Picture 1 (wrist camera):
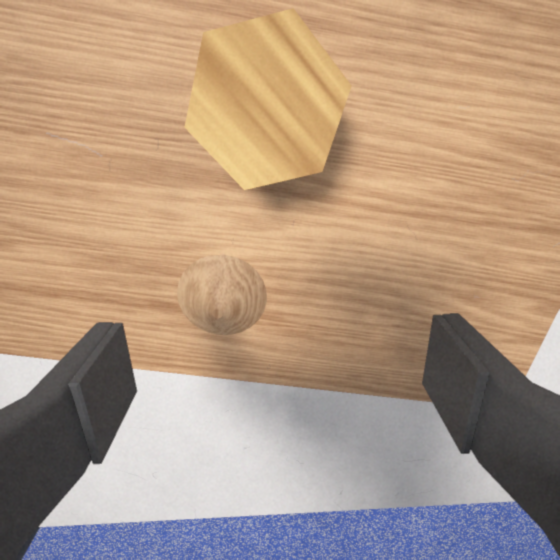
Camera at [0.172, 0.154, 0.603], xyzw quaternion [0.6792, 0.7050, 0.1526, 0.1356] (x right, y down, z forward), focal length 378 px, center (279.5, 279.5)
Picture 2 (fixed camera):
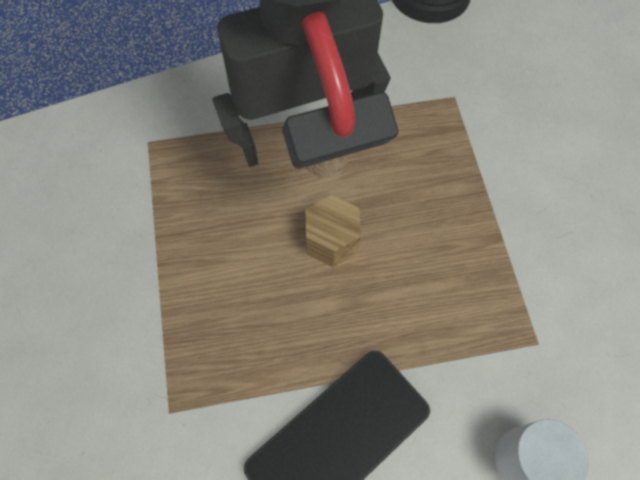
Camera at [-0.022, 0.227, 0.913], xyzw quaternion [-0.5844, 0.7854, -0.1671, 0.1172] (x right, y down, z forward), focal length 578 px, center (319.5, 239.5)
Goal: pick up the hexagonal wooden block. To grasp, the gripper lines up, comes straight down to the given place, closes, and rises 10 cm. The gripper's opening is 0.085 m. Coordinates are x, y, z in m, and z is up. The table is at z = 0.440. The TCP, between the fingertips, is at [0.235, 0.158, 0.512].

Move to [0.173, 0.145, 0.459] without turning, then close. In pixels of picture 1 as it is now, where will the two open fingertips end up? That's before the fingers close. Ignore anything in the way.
[125, 118] and [368, 113]

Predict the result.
It's held firmly, and lifts cleanly.

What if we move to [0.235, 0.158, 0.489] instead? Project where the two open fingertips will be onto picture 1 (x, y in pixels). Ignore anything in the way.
[154, 318] and [401, 311]

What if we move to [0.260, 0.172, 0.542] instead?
[157, 519] and [506, 508]
